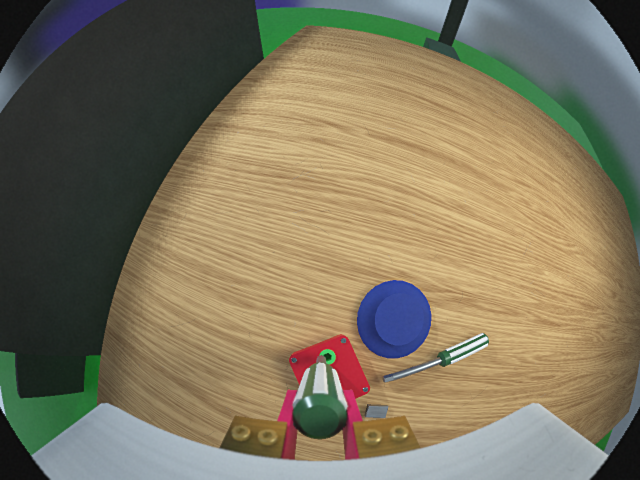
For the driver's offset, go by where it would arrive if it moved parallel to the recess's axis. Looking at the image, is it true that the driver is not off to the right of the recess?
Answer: Yes
